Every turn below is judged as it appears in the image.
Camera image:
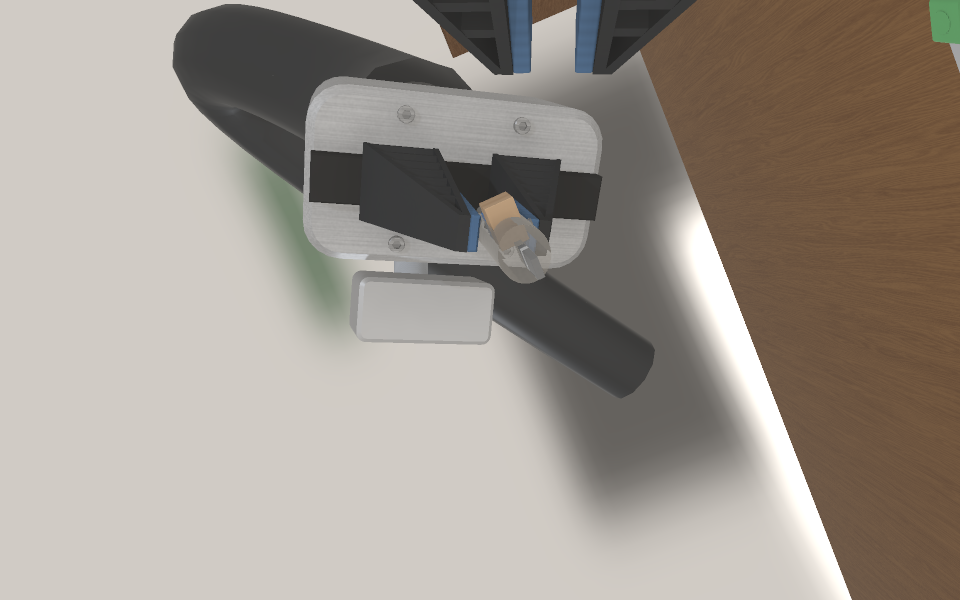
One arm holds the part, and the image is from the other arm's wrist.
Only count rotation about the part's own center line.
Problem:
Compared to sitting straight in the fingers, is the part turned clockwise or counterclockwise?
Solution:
Counterclockwise
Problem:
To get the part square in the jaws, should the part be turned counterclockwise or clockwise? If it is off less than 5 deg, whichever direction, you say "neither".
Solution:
Clockwise
